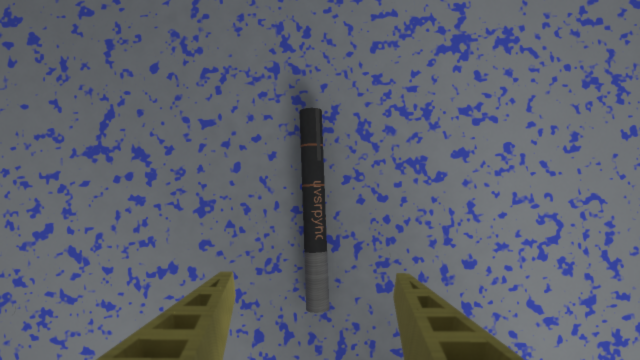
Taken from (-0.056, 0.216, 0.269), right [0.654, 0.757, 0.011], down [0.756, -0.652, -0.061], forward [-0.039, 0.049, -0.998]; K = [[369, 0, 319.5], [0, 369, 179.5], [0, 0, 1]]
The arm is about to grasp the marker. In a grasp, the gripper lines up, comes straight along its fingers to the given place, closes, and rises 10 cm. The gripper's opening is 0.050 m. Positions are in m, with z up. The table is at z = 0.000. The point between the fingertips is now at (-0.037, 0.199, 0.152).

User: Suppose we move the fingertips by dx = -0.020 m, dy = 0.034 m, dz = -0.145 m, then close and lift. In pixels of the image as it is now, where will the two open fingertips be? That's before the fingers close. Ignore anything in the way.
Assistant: (298, 185) and (368, 185)

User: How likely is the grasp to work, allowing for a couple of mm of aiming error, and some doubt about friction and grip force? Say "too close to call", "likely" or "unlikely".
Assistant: likely

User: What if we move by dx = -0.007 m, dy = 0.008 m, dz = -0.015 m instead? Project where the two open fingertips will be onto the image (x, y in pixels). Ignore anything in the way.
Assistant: (247, 245) and (388, 246)

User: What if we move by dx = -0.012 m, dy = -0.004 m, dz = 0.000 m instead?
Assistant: (198, 261) and (358, 263)
